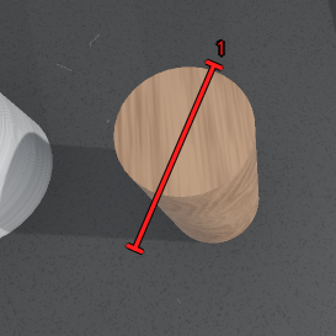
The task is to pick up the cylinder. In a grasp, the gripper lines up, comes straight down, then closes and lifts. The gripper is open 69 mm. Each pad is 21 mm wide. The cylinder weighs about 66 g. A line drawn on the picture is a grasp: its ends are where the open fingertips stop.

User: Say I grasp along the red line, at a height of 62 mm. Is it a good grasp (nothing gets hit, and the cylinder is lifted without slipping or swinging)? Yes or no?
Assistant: Yes
